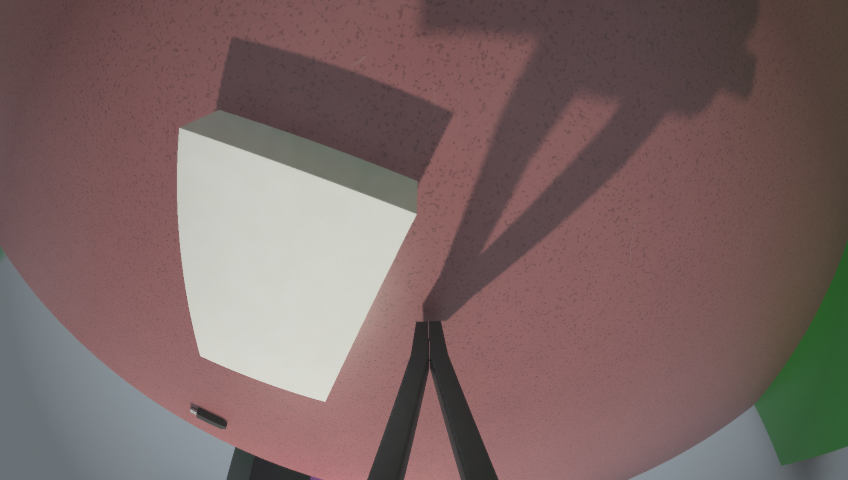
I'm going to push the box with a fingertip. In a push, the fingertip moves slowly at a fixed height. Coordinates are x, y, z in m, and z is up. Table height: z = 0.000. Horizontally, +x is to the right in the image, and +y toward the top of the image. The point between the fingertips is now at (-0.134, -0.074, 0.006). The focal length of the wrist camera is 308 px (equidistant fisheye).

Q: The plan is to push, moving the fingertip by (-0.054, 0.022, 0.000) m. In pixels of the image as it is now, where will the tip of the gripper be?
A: (300, 292)

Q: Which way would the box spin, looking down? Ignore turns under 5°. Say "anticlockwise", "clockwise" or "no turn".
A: no turn
